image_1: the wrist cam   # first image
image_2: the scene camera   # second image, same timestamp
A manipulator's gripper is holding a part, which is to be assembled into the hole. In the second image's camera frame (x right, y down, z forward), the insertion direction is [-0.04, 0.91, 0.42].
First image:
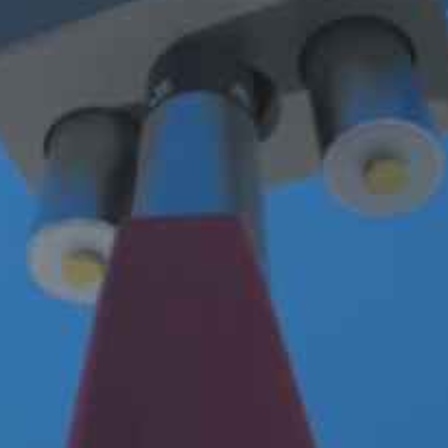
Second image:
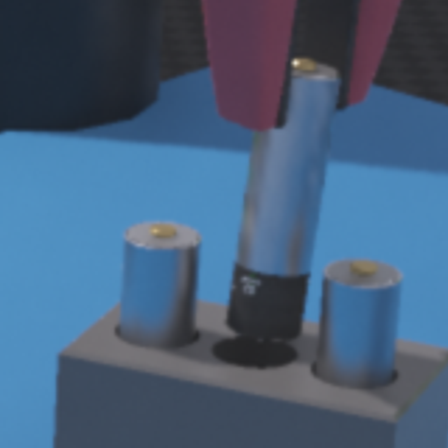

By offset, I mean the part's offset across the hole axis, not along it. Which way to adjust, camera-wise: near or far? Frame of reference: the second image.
Near.
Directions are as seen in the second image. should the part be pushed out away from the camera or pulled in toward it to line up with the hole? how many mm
pulled in toward the camera, 6.5 mm
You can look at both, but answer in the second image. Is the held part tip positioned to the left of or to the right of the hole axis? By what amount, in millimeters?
1.3 mm right
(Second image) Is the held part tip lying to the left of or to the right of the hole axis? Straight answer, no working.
right
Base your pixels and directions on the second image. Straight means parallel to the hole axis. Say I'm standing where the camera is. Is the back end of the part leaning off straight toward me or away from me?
Away
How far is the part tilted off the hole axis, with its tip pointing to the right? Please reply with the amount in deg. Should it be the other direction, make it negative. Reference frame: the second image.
-4
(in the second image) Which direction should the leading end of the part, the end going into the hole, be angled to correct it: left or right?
right
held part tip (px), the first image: (200, 85)
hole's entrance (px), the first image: (224, 109)
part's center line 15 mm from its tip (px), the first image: (199, 154)
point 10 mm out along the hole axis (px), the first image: (226, 160)
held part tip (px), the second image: (263, 329)
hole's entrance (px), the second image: (254, 352)
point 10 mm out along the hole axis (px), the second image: (258, 301)
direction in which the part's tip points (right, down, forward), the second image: [-0.12, 0.93, 0.34]
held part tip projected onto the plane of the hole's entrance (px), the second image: (262, 339)
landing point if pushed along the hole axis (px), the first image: (200, 75)
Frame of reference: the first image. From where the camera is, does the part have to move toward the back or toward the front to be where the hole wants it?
back
